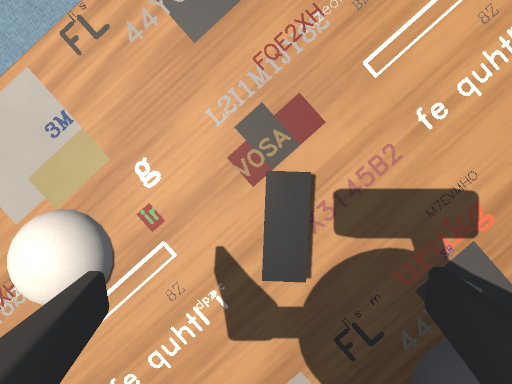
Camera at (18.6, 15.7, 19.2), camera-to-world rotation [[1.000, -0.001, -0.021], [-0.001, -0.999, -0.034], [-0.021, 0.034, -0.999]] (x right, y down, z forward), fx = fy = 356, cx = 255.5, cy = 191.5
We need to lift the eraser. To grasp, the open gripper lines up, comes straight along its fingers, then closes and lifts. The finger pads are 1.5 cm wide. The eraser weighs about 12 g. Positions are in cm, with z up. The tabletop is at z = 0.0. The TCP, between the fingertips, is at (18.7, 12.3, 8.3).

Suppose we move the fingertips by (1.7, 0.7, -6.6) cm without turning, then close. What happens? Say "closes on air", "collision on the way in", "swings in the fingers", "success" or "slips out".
closes on air

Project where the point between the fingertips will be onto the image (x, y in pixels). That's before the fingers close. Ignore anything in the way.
(298, 235)

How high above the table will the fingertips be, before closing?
1.7 cm
